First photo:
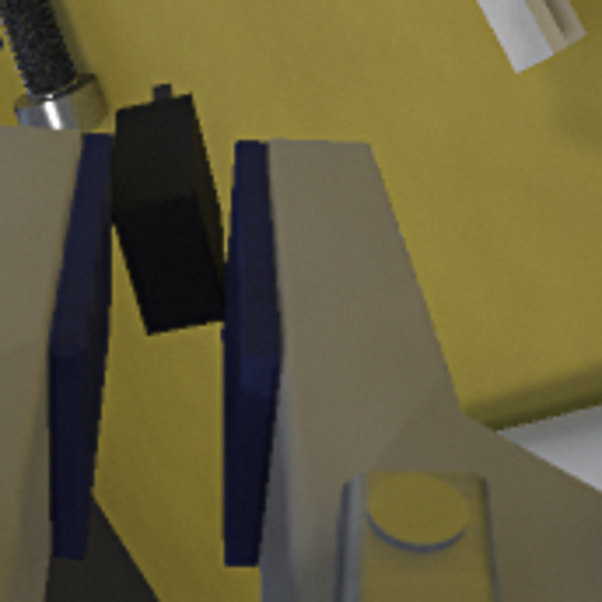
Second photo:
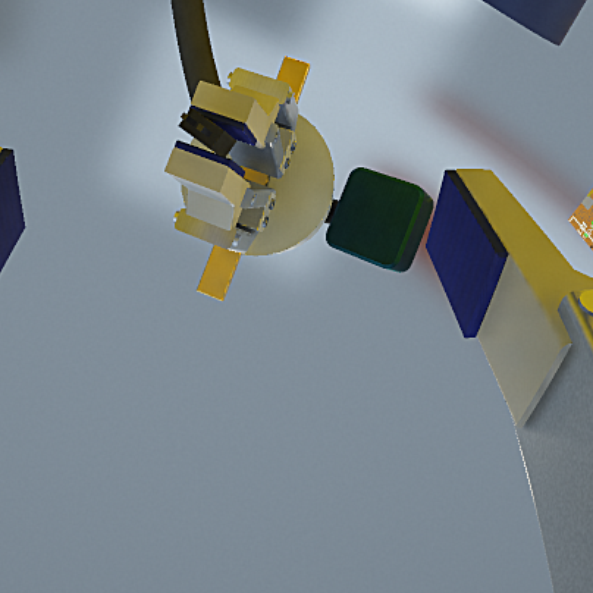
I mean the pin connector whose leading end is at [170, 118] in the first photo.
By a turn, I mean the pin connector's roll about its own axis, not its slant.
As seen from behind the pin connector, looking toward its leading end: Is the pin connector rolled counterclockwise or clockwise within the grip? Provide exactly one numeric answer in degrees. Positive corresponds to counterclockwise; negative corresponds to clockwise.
16

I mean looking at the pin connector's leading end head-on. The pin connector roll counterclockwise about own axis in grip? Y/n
No

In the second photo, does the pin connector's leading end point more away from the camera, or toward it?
Toward

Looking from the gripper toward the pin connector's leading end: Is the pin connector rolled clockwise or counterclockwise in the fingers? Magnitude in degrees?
16 deg counterclockwise
